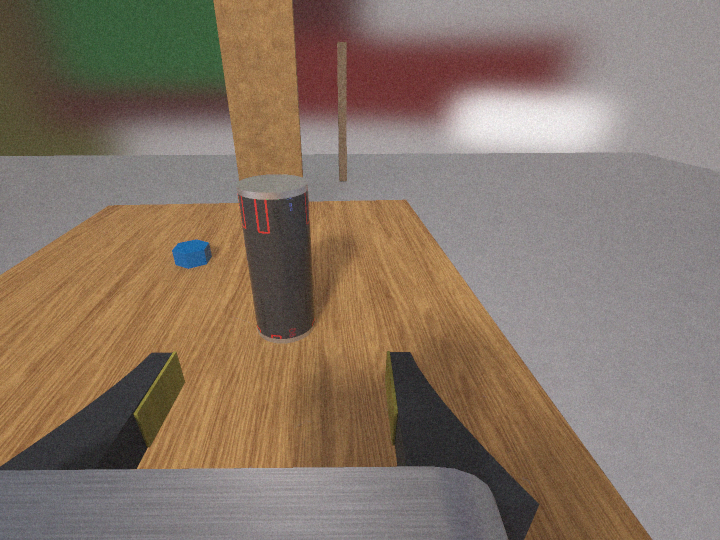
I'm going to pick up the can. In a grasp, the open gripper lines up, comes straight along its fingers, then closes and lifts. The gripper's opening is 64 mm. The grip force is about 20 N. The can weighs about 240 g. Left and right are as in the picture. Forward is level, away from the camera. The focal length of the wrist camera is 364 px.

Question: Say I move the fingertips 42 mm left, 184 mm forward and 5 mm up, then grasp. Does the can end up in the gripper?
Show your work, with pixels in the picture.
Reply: Open fingertips: [229, 187] and [315, 187]
Their height above the table: 132 mm
Way in: clear.
The fingers overlap it by 22 mm from their tips.
Width at the pads: 51 mm
Once gripped, the pads press on it about 10° from head-on.
Weight: about 240 g
Center of mass: [280, 261]
The pads can hold that.
Answer: Yes.
